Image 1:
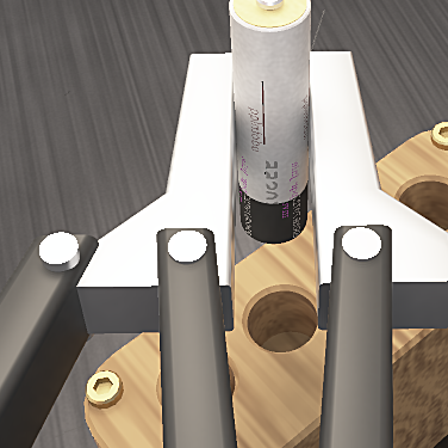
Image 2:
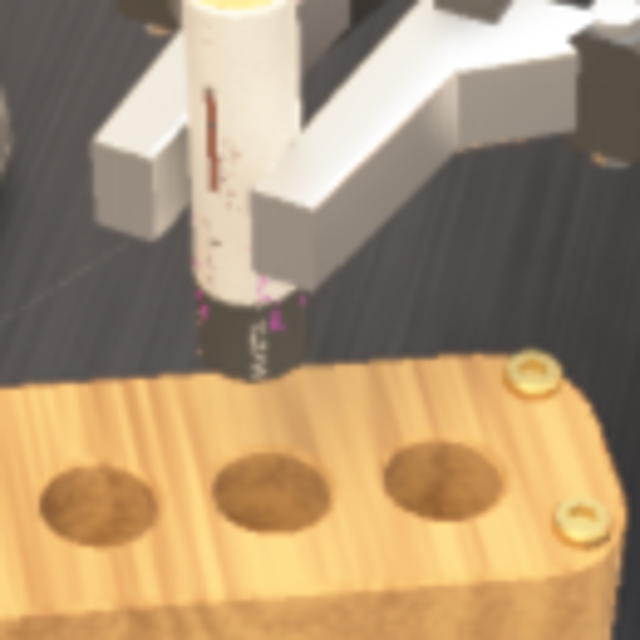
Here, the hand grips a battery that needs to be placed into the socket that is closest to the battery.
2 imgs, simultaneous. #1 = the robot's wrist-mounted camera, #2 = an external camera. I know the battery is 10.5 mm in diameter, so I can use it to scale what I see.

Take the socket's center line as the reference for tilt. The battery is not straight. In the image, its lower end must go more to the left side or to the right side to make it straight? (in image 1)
right
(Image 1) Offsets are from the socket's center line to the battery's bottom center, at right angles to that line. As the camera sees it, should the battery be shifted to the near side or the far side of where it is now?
the near side
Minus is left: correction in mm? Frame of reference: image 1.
-1 mm
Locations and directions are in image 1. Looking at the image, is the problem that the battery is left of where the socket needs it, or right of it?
It's right of it.
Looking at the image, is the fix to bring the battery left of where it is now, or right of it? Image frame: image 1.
The fix is to bring it left.
